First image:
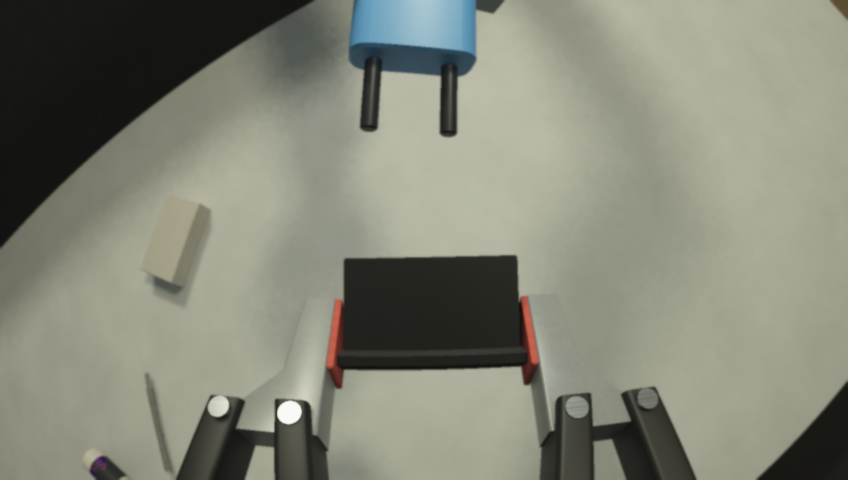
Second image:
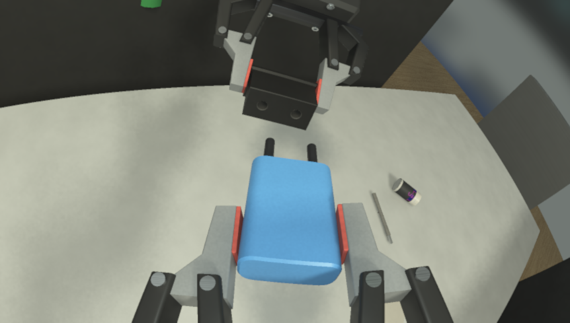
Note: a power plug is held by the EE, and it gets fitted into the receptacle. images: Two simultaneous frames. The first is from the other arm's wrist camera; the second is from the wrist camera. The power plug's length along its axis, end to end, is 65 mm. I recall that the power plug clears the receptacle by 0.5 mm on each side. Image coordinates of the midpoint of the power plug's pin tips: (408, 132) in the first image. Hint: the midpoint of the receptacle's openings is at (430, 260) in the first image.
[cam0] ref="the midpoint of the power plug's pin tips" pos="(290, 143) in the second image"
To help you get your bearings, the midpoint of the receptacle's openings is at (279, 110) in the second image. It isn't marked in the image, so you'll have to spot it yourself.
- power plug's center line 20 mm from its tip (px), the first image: (412, 58)
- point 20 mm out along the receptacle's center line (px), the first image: (428, 176)
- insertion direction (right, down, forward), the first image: [0.02, 0.99, -0.12]
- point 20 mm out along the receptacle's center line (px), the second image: (279, 133)
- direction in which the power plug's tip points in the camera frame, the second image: [0.02, -0.65, 0.76]
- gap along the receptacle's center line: 30 mm
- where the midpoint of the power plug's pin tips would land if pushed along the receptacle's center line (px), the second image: (289, 106)
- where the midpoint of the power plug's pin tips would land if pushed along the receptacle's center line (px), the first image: (410, 259)
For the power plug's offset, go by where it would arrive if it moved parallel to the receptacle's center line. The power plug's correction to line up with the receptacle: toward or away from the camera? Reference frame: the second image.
Away
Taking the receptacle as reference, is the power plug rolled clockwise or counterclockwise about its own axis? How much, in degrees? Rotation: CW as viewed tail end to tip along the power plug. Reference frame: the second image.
9° counterclockwise
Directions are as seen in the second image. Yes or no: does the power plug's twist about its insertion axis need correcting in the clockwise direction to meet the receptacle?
Yes
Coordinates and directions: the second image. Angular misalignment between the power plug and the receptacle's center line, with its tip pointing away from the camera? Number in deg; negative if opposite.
4
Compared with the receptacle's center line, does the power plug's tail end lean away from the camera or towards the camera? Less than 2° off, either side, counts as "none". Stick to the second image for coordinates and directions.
towards
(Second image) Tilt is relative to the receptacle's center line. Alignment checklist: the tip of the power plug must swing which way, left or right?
left
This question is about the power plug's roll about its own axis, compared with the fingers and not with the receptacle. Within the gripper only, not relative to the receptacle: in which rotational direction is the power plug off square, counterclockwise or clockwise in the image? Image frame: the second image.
Clockwise
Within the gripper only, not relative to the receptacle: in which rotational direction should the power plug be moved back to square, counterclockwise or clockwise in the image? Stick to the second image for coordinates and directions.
Counterclockwise
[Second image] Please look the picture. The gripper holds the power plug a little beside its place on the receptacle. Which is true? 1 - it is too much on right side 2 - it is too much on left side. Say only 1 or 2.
1
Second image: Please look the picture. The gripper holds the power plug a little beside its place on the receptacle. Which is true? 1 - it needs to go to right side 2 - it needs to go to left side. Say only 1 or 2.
2
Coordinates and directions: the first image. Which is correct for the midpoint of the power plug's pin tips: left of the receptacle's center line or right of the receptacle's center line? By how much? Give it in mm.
5 mm left
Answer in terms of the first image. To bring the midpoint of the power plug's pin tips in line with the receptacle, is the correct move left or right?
right
